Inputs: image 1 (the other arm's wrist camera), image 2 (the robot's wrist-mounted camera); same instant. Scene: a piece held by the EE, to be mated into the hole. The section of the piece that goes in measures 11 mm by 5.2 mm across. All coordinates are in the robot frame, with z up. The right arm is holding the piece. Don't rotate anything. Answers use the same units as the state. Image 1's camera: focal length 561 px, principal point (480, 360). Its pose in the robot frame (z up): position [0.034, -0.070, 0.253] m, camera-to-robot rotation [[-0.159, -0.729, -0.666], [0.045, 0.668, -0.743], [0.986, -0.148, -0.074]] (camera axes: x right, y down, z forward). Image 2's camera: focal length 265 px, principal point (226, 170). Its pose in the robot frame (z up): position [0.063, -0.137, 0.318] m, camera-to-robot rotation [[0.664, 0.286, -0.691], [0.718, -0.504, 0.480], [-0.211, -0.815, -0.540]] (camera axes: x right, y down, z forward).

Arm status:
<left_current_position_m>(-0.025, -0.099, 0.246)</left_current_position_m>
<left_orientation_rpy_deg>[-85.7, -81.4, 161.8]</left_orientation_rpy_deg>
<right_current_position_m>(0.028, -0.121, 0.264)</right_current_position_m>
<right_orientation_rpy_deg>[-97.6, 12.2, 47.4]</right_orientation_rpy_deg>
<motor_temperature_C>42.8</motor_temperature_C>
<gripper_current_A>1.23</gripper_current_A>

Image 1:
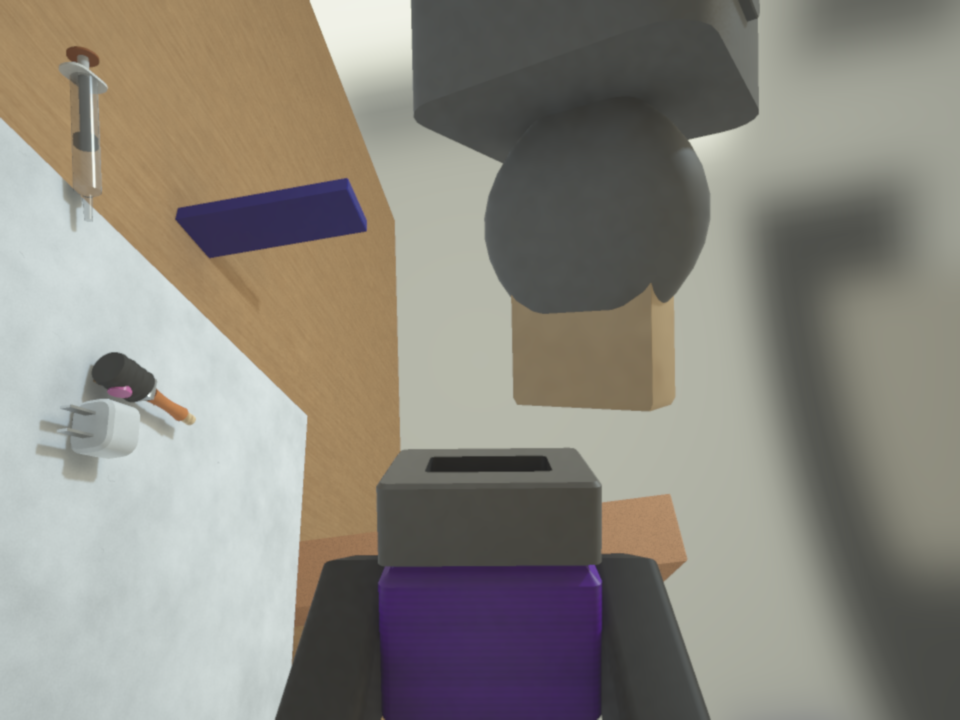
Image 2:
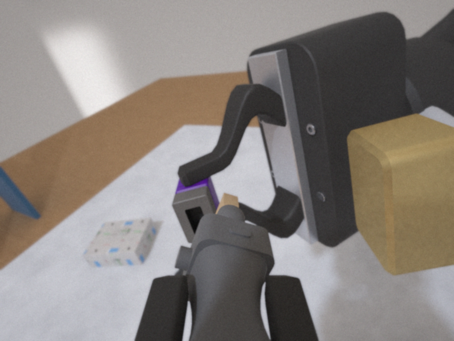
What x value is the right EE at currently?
0.028 m

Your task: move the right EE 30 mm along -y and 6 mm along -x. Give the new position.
(0.022, -0.151, 0.264)
